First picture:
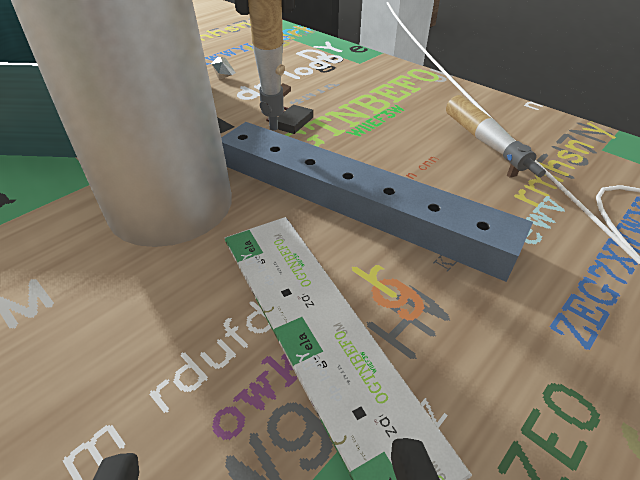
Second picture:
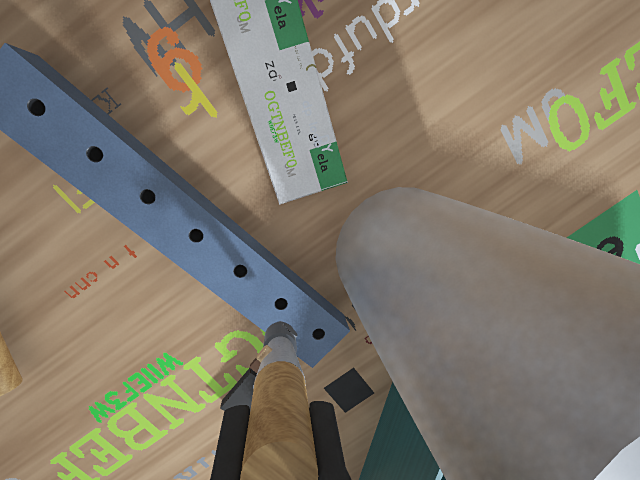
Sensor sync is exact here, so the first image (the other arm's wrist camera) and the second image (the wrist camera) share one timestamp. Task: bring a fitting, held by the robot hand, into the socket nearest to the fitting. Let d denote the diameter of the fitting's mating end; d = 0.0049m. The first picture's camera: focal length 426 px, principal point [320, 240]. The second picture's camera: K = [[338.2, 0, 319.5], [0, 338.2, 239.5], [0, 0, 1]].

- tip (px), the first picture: [273, 127]
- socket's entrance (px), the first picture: [275, 149]
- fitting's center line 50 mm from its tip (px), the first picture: [267, 43]
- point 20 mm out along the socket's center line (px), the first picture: [272, 116]
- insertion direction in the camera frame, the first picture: [0.00, 0.72, 0.69]
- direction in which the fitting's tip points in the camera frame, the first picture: [-0.03, 0.58, 0.81]
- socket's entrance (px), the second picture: [281, 304]
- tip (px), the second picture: [280, 326]
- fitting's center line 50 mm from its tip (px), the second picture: [279, 384]
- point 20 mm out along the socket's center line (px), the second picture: [281, 326]
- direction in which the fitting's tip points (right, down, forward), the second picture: [-0.12, -0.08, 0.99]
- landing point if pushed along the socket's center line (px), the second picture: [280, 315]
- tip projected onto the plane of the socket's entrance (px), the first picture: [275, 143]

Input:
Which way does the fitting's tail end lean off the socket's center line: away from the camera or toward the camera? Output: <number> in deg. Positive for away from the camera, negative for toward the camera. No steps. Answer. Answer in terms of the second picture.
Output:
-10

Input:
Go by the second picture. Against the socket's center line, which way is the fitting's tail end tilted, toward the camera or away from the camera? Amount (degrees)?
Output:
toward, 10°

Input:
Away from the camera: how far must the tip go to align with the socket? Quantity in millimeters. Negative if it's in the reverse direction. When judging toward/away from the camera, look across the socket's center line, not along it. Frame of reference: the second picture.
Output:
-5.6
